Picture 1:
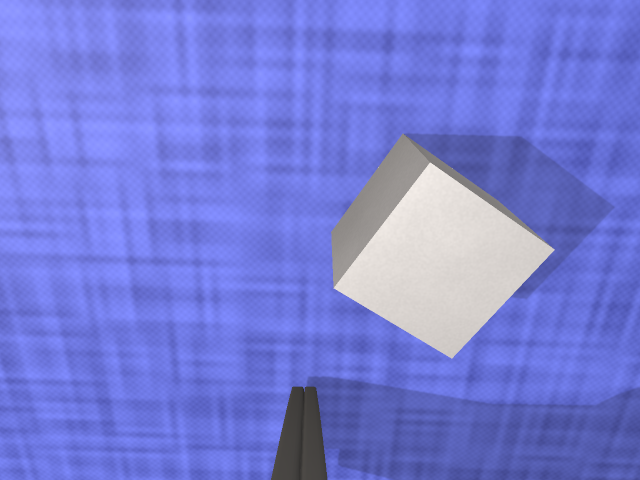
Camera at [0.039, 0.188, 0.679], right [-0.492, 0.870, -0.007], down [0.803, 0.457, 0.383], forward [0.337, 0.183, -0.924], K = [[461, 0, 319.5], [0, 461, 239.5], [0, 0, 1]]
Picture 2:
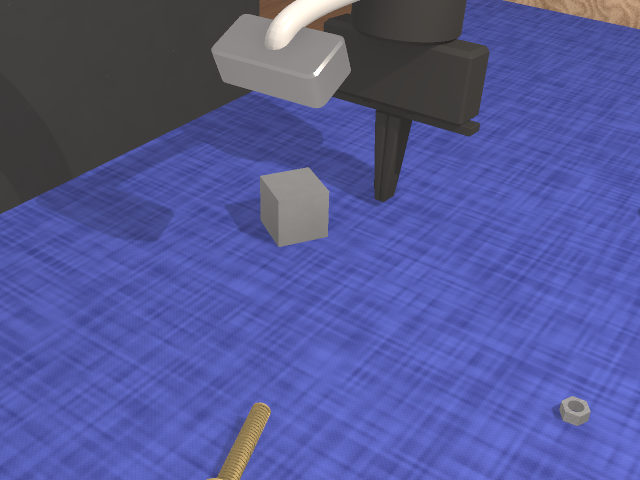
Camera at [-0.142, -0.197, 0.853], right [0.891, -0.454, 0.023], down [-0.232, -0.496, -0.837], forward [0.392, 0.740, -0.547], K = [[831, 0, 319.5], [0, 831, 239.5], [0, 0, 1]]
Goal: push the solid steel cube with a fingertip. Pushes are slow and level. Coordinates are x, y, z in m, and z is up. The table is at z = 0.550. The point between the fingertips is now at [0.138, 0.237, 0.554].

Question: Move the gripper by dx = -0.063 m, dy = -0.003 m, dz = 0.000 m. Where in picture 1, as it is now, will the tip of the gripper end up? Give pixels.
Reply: [396, 249]

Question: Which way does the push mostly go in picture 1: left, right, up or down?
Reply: up

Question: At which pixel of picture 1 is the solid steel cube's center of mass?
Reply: [425, 239]

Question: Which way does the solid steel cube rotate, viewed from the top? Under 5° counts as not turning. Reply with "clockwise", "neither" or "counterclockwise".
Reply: neither

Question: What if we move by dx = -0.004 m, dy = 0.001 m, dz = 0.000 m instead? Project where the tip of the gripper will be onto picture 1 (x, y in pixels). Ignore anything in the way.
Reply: [312, 392]

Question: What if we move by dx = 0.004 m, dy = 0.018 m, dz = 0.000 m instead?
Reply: [343, 427]

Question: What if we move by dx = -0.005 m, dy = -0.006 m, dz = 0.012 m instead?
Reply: [295, 408]

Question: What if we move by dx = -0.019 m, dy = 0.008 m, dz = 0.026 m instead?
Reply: [359, 430]
